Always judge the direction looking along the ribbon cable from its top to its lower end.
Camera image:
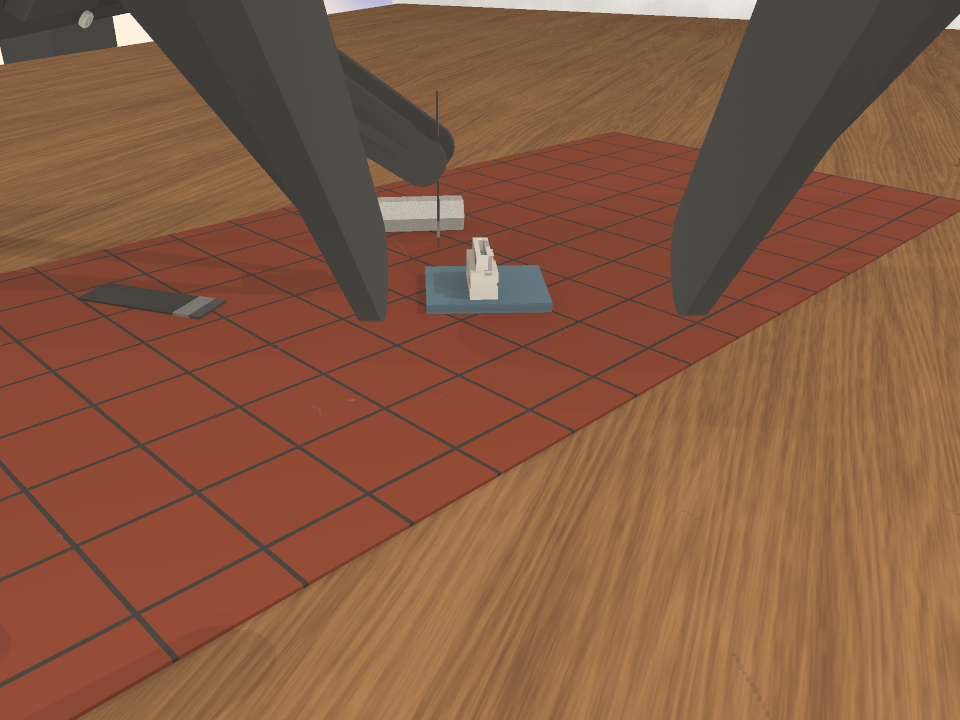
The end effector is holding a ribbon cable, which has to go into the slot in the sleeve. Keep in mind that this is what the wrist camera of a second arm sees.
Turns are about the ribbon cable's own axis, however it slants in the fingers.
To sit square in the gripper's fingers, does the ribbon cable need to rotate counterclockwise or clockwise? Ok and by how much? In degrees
Clockwise, 8 degrees
